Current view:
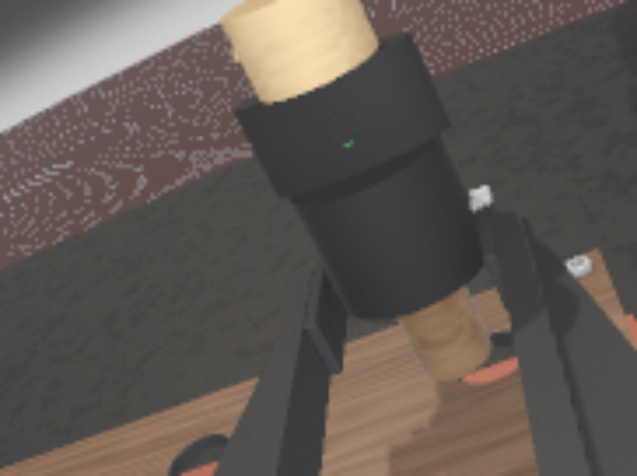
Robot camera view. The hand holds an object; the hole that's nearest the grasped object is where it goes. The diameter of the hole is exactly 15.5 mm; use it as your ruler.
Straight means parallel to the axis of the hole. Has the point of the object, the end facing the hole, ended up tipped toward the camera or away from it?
Toward the camera
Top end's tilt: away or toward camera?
away
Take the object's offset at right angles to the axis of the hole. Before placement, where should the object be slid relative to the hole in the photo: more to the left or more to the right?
It should be slid more to the right.
